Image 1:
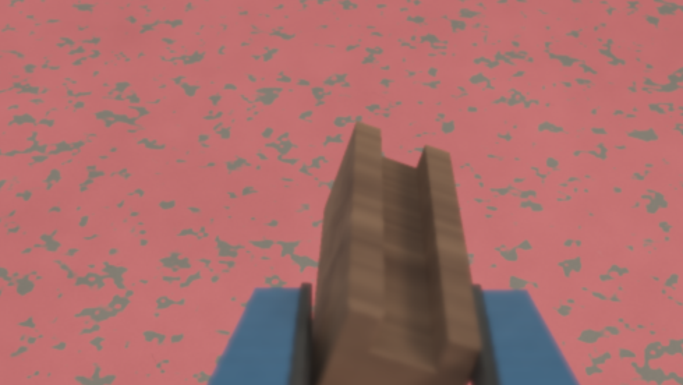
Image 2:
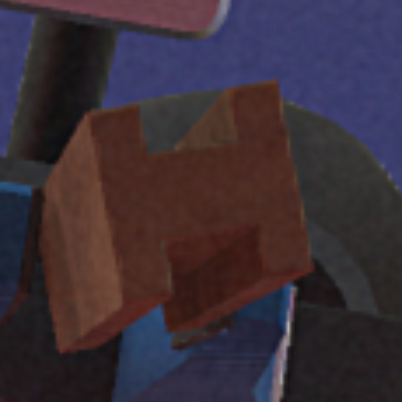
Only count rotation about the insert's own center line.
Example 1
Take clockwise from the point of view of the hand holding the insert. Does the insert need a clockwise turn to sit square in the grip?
No
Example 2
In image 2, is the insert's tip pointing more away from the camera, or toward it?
Toward
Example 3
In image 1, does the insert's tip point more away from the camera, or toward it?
Away
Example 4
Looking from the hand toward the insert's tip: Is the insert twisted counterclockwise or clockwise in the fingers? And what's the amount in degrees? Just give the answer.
19° clockwise
